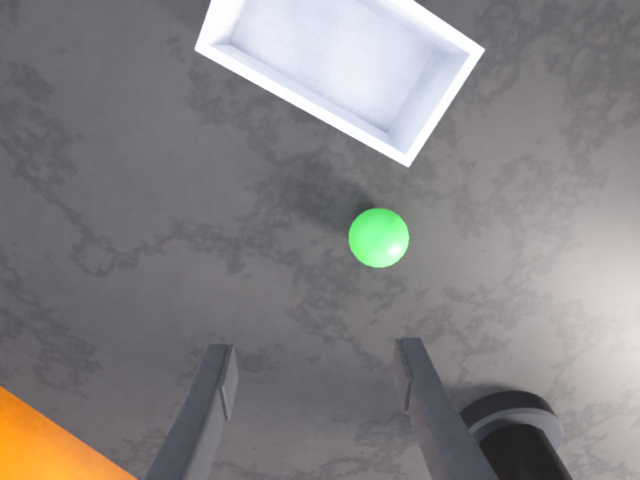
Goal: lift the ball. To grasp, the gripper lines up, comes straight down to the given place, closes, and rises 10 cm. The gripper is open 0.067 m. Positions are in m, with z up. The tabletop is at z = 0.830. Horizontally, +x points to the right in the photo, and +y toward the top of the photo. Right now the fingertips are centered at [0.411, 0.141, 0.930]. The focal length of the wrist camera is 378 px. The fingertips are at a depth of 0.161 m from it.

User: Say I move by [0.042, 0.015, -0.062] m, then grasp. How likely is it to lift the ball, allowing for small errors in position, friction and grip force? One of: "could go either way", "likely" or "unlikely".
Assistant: unlikely

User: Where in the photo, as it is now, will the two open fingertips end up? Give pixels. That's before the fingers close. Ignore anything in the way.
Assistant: [327, 256] and [447, 253]

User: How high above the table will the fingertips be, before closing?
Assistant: 0.038 m

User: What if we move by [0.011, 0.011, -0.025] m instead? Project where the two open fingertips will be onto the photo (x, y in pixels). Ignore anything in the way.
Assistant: [266, 303] and [407, 298]

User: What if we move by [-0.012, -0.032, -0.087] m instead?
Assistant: [245, 299] and [345, 296]
